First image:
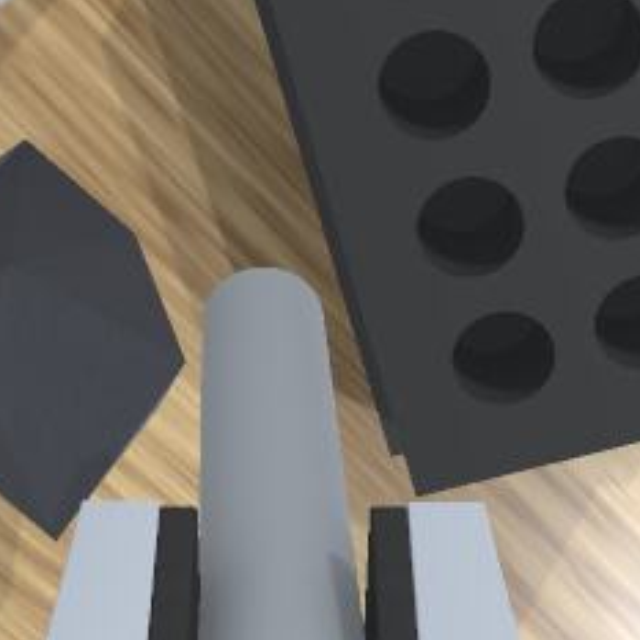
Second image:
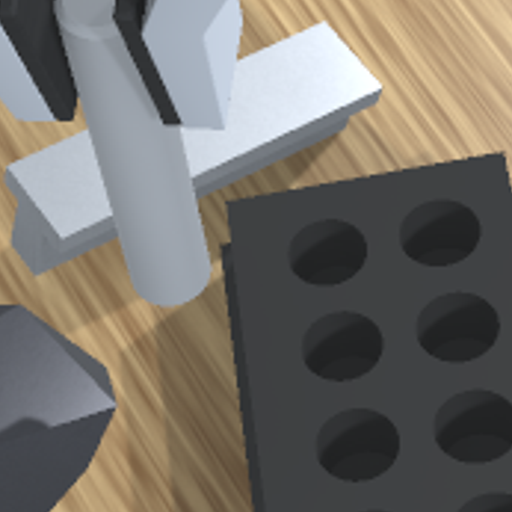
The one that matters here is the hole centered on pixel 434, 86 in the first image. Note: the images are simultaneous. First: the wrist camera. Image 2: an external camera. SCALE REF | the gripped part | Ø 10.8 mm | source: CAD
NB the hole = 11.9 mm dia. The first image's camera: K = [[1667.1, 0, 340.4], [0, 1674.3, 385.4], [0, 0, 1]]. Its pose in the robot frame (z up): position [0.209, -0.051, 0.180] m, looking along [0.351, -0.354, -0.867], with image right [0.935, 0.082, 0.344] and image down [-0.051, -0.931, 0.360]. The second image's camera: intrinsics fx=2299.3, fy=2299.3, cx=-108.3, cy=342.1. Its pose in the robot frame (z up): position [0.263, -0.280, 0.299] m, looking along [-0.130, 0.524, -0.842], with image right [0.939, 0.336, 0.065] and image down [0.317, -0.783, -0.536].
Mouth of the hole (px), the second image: [341, 346]
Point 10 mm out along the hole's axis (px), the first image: [442, 117]
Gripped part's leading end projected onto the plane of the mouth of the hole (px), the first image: [267, 180]
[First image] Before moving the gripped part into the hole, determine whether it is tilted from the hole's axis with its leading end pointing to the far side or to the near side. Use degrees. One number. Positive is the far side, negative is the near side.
-1
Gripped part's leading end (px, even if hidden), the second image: [171, 275]
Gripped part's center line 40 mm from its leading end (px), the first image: [277, 576]
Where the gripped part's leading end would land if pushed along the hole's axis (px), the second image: [210, 398]
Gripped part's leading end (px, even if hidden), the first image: [262, 317]
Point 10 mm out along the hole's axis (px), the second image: [334, 310]
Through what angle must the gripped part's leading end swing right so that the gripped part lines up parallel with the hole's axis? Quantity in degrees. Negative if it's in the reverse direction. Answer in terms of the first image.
2
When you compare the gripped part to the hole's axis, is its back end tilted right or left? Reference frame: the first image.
Right
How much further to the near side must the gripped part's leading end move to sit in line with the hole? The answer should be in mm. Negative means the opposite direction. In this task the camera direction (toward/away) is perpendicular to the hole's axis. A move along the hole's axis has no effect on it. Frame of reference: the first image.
9
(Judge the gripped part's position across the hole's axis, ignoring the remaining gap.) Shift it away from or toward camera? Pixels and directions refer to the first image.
Toward
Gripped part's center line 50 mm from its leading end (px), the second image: [114, 51]
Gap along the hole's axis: 34 mm
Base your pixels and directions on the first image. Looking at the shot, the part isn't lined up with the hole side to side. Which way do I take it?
Right
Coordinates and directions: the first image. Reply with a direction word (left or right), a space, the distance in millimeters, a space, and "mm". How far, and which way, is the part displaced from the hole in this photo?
left 19 mm
